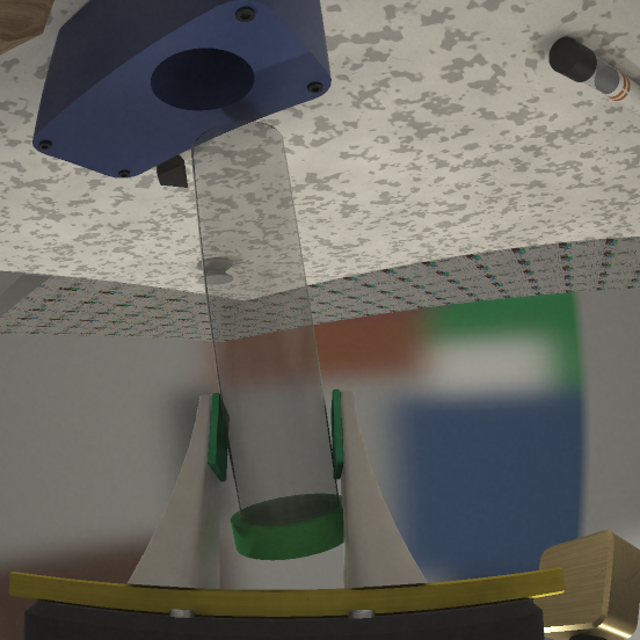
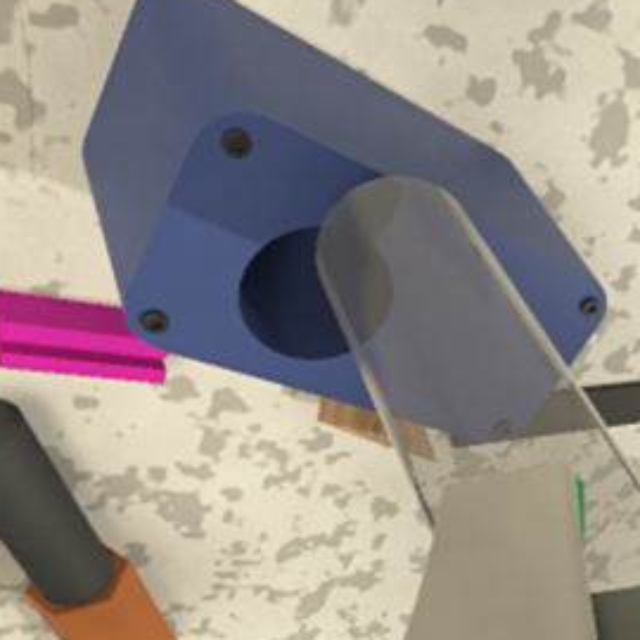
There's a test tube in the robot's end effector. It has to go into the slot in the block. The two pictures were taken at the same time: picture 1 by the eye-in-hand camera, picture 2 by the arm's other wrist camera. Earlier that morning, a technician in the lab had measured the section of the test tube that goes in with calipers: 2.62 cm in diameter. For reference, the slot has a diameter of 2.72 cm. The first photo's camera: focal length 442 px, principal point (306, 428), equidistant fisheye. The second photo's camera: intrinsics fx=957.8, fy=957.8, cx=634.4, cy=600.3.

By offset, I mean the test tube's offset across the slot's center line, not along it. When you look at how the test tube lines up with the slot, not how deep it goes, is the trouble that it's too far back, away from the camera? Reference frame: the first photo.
Yes
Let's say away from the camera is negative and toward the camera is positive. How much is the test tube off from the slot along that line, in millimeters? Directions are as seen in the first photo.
-15.6 mm
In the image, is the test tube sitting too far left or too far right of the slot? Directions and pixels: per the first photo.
Right
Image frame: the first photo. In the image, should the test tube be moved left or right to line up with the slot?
Left
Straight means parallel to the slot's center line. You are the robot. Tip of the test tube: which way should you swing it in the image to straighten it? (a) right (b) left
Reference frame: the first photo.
a
